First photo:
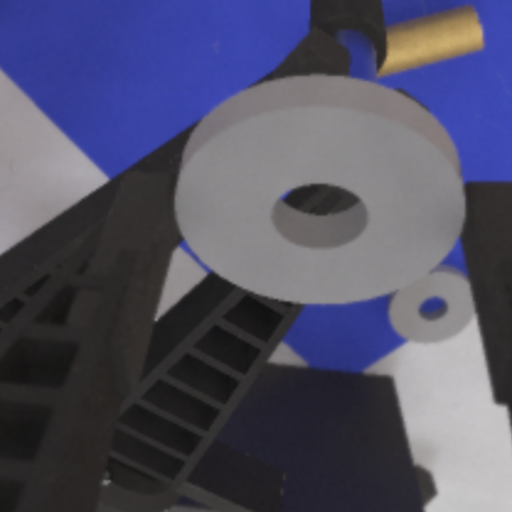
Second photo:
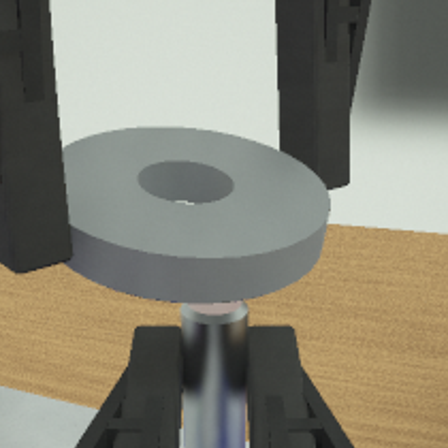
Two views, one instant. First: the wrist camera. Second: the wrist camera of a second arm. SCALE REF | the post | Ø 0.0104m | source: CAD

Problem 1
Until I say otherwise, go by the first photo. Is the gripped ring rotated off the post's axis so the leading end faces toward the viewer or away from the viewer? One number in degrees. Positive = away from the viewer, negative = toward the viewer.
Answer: -9.9
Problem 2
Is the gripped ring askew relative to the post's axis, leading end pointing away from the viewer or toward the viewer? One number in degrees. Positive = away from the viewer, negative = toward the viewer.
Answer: -9.9
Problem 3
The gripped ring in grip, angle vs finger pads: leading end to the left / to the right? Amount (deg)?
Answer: 0.0°
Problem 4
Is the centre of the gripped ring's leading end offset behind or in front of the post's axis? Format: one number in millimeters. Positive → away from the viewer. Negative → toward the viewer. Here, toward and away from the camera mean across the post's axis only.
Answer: -2
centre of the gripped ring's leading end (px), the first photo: [320, 183]
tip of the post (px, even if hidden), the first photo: [350, 144]
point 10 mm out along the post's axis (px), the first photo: [351, 181]
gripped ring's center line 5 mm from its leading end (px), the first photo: [320, 208]
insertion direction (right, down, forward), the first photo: [0.02, -0.49, 0.87]
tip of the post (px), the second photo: [214, 302]
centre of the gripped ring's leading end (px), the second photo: [181, 223]
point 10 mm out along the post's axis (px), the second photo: [214, 241]
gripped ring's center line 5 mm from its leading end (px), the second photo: [184, 191]
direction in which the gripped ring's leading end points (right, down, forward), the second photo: [-0.11, 0.85, 0.51]
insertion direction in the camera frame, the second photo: [0.00, 0.92, 0.39]
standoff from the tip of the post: 13 mm
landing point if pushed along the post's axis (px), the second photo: [183, 306]
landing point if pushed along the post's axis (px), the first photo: [321, 135]
